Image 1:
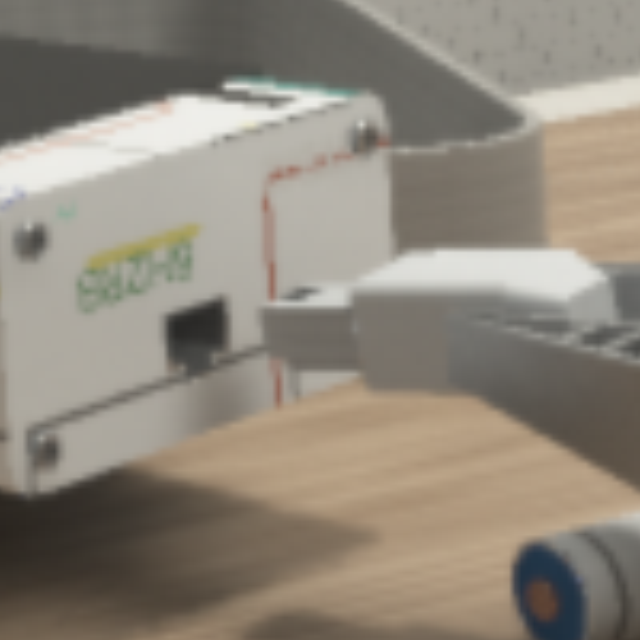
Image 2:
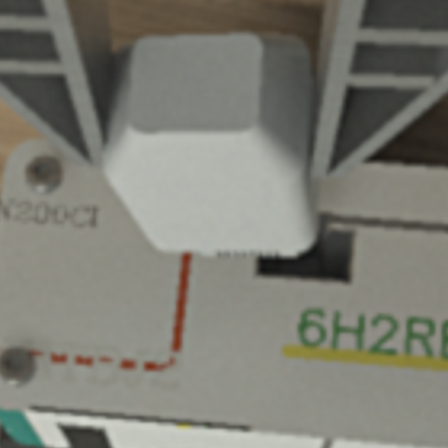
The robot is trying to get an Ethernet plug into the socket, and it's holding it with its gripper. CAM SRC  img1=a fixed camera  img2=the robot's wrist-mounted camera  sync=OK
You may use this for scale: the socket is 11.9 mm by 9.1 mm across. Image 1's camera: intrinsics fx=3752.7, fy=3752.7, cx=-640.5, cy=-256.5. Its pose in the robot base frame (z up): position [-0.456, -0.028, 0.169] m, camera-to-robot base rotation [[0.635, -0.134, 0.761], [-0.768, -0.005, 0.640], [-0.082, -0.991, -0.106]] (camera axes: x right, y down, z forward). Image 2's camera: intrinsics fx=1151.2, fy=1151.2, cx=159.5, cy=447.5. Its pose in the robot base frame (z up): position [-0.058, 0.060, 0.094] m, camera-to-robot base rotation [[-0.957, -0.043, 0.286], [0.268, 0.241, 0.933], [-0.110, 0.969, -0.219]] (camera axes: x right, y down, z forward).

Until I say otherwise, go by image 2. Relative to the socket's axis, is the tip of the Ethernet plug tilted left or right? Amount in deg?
7 degrees right
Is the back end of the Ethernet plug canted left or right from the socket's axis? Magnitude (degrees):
7 degrees left
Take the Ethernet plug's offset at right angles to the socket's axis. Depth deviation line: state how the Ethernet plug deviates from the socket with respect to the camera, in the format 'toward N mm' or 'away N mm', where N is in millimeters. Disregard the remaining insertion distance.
toward 1.3 mm
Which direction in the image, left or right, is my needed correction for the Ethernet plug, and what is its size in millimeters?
Right, 7.1 mm
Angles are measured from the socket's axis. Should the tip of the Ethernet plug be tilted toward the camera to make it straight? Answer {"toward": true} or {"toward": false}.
{"toward": true}
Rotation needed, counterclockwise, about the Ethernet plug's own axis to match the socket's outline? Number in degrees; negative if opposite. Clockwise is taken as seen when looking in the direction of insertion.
-2
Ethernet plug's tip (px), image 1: (286, 321)
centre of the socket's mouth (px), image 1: (197, 332)
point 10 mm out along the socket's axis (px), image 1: (259, 345)
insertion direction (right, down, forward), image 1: [-0.61, -0.03, 0.79]
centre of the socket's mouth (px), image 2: (305, 253)
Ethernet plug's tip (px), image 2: (250, 230)
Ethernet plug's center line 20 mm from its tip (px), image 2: (229, 173)
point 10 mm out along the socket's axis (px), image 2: (310, 220)
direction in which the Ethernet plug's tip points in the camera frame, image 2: [0.19, 0.11, 0.98]
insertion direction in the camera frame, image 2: [0.05, 0.23, 0.97]
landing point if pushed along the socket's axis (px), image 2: (249, 257)
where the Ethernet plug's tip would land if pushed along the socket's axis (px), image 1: (232, 311)
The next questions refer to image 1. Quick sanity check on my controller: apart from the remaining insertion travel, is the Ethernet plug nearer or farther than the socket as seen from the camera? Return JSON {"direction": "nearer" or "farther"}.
{"direction": "farther"}
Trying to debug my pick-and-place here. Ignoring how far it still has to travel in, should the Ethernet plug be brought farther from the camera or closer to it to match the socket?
Closer
